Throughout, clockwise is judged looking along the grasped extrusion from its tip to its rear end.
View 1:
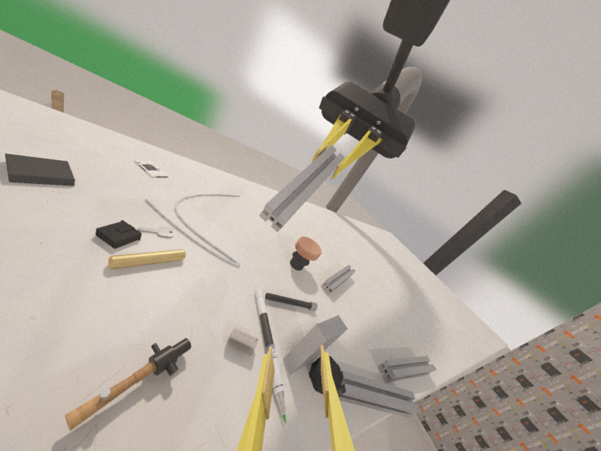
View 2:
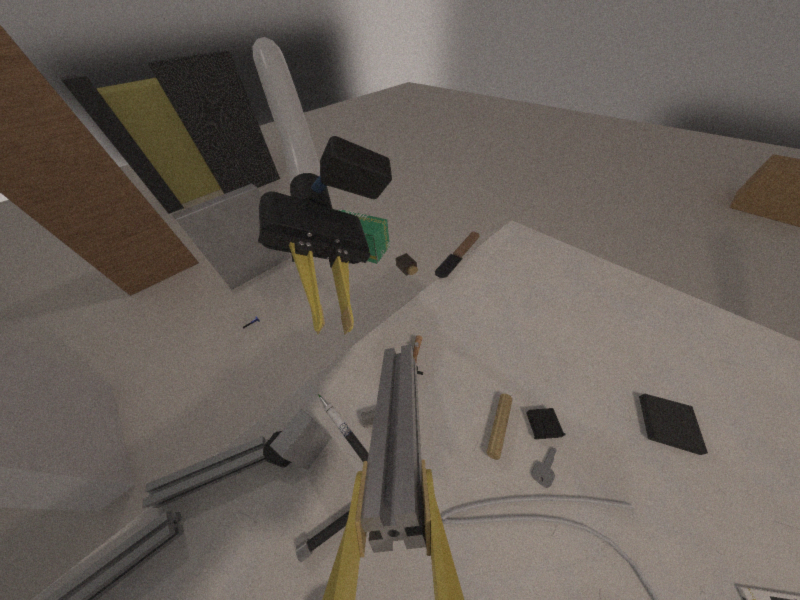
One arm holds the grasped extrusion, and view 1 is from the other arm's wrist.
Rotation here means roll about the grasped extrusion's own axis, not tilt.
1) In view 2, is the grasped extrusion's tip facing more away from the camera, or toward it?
away
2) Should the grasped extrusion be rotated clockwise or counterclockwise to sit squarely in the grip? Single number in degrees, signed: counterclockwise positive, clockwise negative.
11
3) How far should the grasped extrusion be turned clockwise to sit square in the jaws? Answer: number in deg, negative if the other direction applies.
-11
